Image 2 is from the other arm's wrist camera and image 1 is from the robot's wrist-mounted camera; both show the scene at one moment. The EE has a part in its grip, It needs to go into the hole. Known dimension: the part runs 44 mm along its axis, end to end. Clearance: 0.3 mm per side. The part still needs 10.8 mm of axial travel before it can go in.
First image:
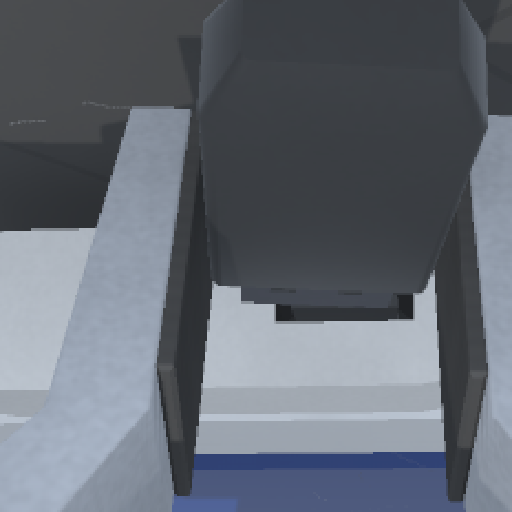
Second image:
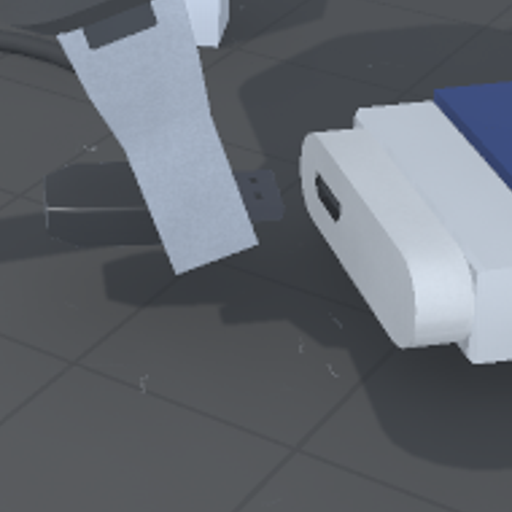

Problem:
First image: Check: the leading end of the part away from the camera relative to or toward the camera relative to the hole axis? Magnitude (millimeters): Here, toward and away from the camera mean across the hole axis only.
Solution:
2 mm toward

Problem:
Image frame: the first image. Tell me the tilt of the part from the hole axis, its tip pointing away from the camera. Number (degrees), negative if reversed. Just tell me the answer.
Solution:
+2

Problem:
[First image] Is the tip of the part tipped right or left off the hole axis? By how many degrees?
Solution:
8 deg left

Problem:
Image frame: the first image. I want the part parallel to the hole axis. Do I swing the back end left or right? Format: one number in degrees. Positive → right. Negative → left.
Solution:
-8

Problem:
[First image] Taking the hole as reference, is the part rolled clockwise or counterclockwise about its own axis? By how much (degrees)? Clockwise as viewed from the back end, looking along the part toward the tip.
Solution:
1 deg clockwise
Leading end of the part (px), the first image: (314, 284)
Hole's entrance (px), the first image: (343, 298)
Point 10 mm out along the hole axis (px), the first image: (336, 262)
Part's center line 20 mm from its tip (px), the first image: (327, 193)
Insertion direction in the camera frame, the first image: [0.07, 0.37, 0.93]
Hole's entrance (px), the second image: (327, 198)
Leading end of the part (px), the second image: (277, 197)
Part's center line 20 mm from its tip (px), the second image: (172, 201)
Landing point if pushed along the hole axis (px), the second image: (332, 191)
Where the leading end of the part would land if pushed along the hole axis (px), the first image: (324, 322)
